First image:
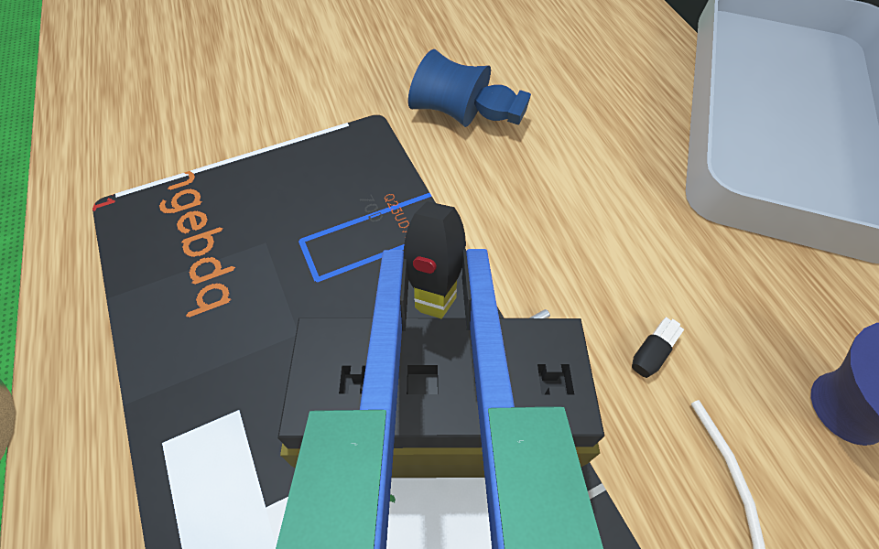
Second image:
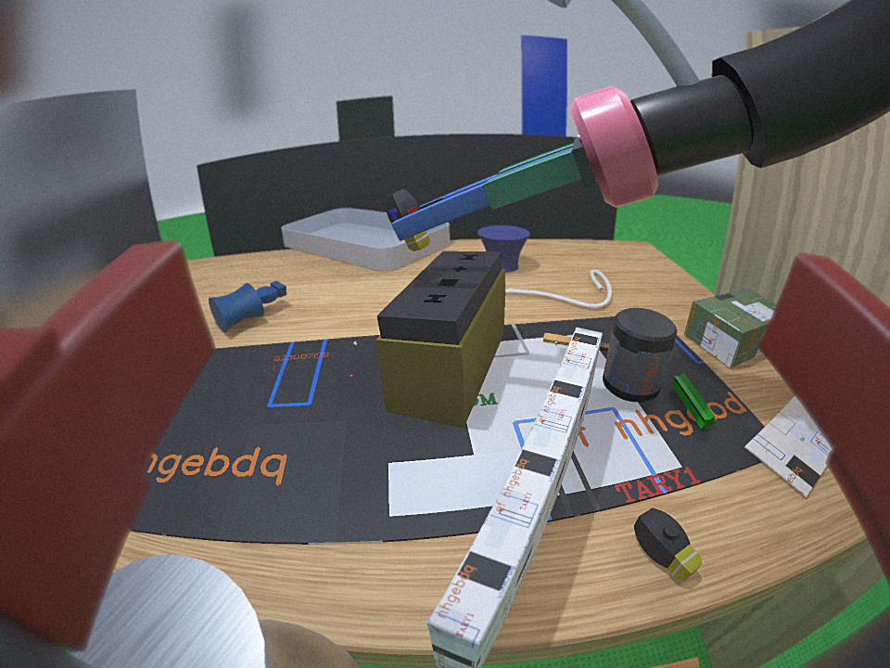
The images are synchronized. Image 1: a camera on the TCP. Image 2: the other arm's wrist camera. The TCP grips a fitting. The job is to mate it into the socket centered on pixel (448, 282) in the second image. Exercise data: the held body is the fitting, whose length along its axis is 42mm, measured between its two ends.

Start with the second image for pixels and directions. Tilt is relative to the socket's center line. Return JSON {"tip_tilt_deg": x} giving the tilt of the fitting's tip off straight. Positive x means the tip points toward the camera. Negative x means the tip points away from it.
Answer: {"tip_tilt_deg": 6}
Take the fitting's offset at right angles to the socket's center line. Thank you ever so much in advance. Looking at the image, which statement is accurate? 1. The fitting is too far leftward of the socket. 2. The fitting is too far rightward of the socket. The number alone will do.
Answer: 1
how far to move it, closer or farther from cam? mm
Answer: closer, 11.7 mm
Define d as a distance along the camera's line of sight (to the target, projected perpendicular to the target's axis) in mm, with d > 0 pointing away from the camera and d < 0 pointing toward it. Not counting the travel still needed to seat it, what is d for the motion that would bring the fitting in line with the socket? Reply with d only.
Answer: -11.7
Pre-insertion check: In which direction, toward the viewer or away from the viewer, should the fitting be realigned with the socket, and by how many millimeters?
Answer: Toward the viewer, 11.7 mm
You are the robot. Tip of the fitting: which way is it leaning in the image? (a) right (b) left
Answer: a
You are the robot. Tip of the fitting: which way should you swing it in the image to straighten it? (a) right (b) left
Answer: b
